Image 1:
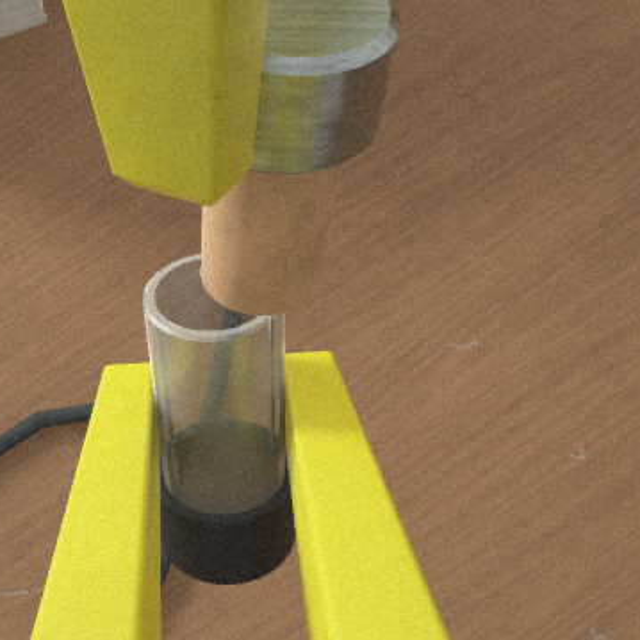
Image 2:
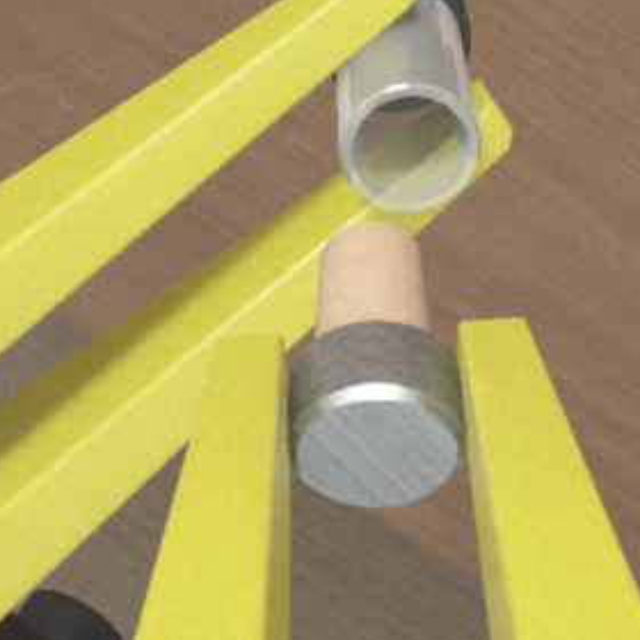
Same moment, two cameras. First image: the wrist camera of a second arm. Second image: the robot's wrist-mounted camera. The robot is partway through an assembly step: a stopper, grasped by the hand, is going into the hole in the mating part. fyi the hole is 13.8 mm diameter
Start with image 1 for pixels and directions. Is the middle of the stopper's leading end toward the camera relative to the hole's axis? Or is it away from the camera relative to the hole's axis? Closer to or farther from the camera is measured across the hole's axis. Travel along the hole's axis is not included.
toward
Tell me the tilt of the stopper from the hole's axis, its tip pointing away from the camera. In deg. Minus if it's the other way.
+5
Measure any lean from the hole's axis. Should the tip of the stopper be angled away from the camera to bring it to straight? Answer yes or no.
no
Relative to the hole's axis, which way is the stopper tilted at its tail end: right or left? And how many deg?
right, 6°
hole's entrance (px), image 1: (213, 292)
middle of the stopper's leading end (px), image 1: (257, 275)
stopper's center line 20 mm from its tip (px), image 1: (278, 109)
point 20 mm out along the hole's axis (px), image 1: (203, 140)
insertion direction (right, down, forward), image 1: [0.09, 0.70, 0.70]
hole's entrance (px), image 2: (410, 151)
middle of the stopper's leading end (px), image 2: (370, 262)
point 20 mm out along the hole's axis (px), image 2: (420, 239)
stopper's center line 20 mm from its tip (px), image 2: (374, 384)
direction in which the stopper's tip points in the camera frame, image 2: [0.03, -0.73, 0.69]
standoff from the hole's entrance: 9.2 mm
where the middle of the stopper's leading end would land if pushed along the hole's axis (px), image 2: (368, 222)
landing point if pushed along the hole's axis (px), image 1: (259, 342)
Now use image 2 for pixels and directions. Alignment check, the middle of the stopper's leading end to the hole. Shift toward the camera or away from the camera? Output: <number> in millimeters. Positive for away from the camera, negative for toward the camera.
-8.9
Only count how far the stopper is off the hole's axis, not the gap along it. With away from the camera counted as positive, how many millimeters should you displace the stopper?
-8.9 mm
